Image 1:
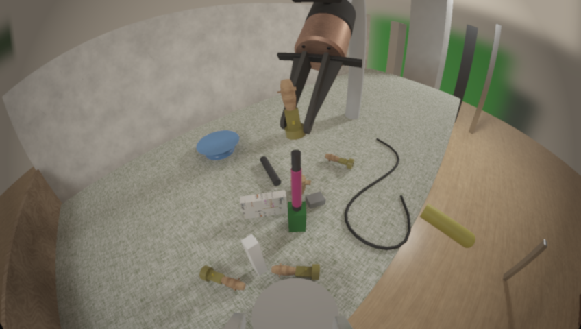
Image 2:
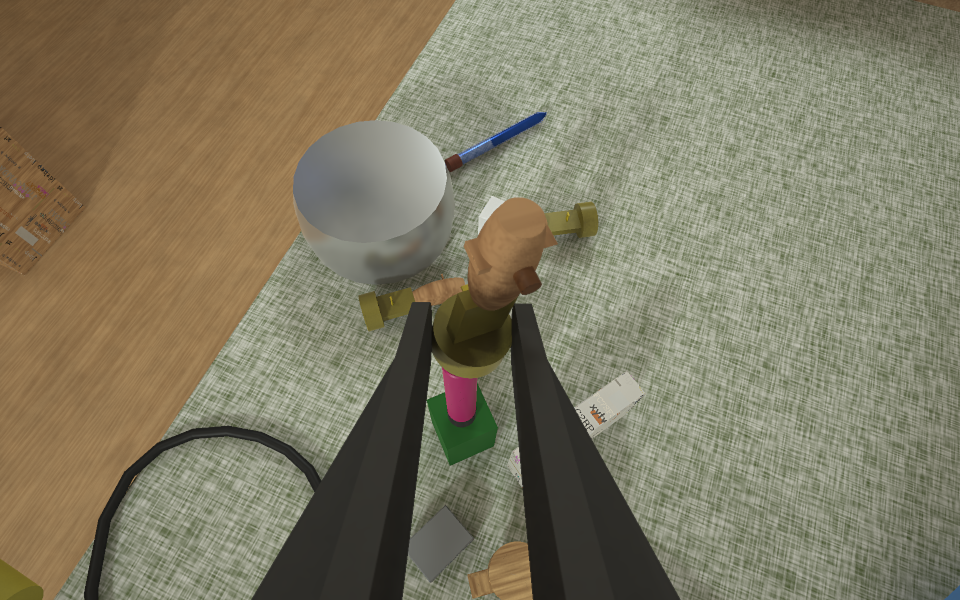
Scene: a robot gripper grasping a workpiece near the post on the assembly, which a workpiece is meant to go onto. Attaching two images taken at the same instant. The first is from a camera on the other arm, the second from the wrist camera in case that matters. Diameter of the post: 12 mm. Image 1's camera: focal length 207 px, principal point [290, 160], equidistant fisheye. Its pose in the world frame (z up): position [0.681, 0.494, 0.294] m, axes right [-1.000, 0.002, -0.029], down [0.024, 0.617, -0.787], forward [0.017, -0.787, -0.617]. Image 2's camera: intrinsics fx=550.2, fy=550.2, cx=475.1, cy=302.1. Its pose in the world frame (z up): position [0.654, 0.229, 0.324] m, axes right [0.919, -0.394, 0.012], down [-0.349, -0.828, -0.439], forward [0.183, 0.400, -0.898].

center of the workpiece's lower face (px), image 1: [296, 134]
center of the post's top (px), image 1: [296, 152]
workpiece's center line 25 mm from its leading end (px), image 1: [292, 115]
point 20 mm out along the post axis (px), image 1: [295, 138]
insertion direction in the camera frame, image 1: [0.03, 0.79, 0.62]
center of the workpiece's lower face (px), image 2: [468, 341]
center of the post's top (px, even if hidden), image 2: [458, 335]
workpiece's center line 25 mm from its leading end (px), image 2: [483, 306]
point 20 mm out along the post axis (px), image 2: [457, 310]
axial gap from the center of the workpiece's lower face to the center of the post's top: 18.1 mm
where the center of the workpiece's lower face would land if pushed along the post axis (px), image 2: [468, 361]
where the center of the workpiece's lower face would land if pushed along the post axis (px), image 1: [296, 147]
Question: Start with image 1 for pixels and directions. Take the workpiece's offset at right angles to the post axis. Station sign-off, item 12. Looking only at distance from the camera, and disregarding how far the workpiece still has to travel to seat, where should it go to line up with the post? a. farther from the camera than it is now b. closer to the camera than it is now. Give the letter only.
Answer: b
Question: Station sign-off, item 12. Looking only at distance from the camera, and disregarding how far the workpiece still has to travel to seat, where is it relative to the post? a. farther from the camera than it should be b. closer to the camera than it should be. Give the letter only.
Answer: a
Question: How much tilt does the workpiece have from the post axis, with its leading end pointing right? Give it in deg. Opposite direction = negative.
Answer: 9
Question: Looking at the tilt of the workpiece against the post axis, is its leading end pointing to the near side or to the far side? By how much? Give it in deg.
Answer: 3° to the near side
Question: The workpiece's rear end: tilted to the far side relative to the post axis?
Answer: yes
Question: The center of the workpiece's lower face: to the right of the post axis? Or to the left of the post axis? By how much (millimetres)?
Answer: 0.6 mm right
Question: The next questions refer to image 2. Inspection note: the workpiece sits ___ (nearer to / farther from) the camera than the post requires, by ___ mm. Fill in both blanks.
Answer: Nearer to, 9.7 mm
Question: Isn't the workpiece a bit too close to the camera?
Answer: Yes
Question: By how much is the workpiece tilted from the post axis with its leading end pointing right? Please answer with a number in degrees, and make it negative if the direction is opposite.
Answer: -9
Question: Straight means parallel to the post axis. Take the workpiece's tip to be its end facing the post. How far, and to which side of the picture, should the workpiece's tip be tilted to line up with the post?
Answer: 9° to the right
